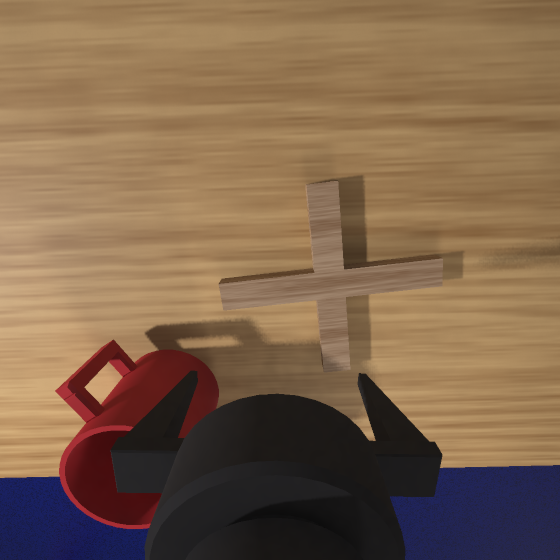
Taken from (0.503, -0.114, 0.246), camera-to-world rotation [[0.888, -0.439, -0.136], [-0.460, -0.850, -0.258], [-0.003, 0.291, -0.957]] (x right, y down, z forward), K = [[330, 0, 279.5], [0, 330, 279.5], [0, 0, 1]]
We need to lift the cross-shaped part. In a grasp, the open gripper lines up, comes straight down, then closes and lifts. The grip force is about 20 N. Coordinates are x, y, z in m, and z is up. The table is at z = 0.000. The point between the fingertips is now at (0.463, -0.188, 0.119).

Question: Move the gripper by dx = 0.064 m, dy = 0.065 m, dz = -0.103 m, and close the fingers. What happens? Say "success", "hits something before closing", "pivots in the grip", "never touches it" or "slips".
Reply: never touches it
